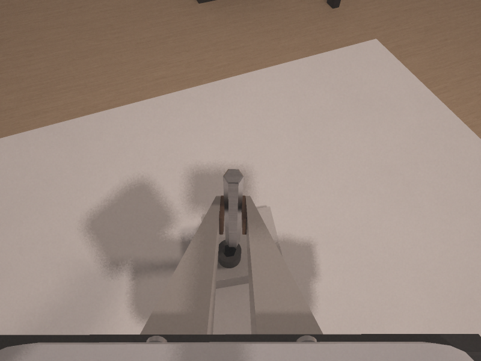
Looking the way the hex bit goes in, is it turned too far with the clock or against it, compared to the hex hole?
With it

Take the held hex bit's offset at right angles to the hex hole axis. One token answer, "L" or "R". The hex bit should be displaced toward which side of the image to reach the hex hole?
L

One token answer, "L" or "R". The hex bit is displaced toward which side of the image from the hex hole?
R

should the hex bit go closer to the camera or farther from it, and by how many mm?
closer to the camera, 3 mm

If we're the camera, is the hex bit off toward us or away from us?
away from us
